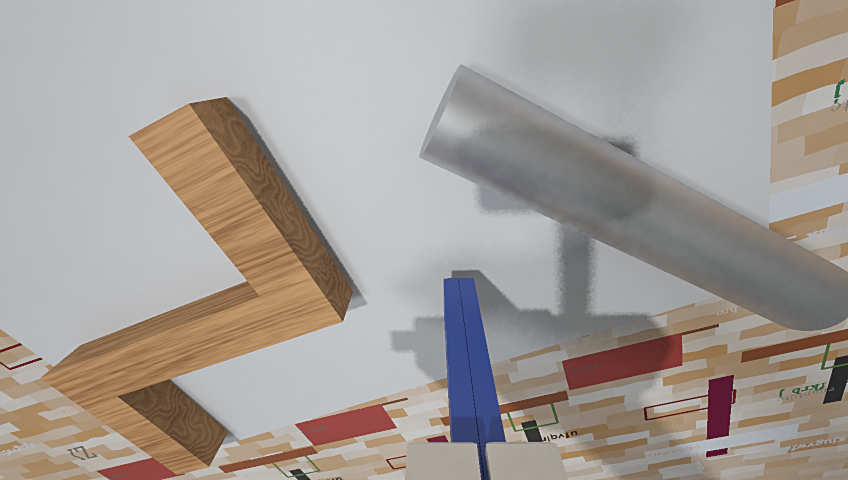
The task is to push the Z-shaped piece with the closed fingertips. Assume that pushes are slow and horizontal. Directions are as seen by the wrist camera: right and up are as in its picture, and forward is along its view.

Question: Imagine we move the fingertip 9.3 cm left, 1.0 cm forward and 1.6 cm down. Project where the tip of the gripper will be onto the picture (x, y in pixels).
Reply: (264, 319)

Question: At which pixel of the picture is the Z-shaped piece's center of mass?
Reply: (195, 334)

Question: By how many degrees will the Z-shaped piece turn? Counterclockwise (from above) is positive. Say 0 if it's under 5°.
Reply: 0
